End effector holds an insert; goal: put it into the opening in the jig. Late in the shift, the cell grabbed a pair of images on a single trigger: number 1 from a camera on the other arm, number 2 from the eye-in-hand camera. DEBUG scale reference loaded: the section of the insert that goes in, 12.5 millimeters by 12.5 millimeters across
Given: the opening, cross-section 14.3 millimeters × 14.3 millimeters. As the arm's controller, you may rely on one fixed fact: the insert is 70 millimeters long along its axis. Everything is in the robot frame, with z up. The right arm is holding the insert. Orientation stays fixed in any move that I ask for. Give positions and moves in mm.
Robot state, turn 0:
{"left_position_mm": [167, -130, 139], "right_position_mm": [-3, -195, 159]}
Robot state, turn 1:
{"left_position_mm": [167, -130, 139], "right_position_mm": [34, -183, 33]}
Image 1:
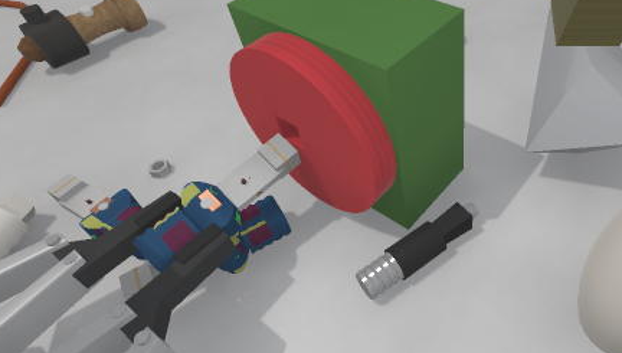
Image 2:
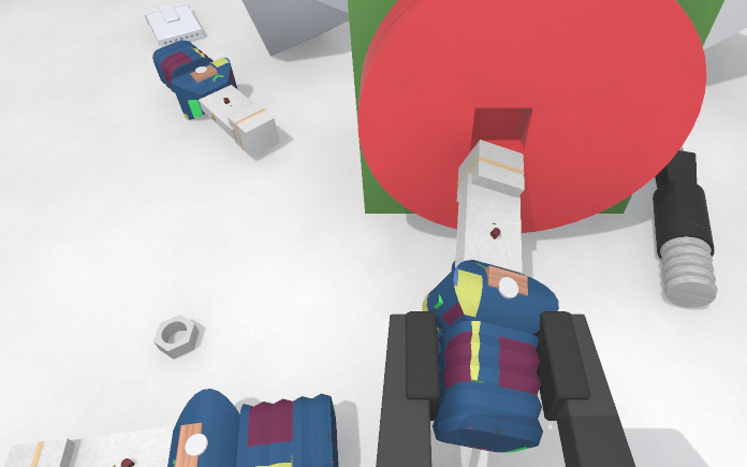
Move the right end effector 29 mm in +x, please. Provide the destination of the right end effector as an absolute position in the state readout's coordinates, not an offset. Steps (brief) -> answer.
Now at [34, -183, 33]
Move by [29, 0, 0]
x: 34 + 29 = 63
y: -183 + 0 = -183
z: 33 + 0 = 33
=> [63, -183, 33]

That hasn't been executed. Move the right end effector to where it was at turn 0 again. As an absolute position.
[-3, -195, 159]
